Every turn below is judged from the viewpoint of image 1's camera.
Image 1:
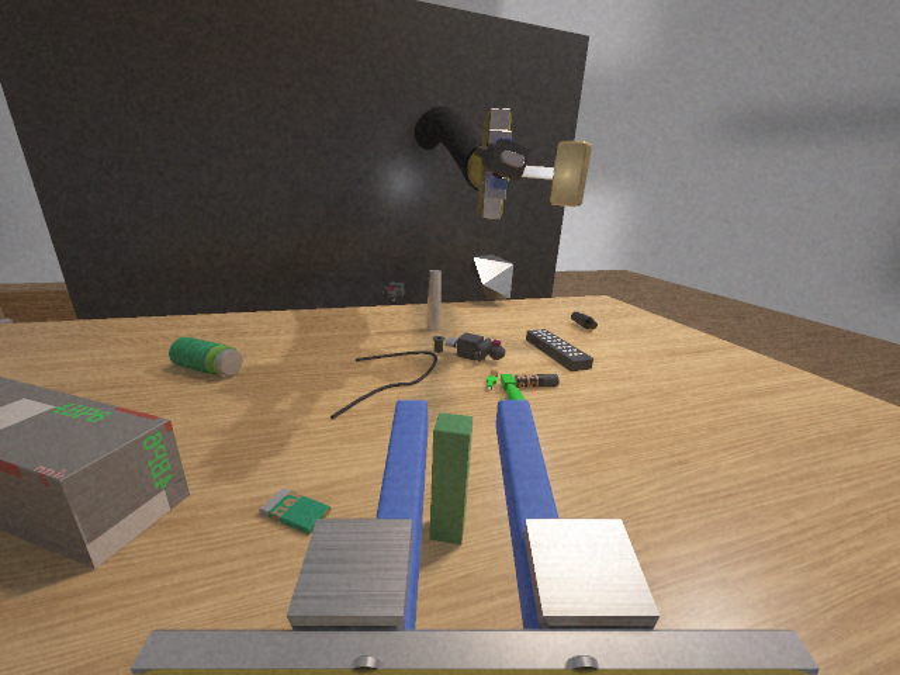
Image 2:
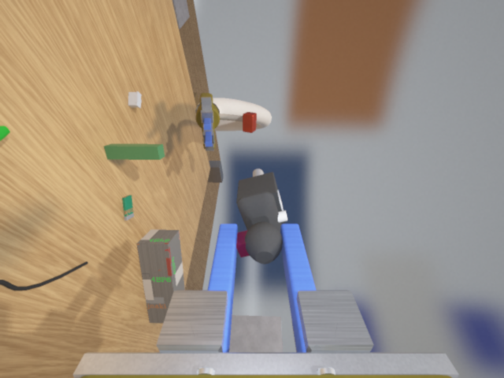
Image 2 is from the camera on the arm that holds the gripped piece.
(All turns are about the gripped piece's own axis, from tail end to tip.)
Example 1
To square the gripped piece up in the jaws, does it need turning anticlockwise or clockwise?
Anticlockwise
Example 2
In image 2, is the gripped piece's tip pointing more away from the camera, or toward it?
Away
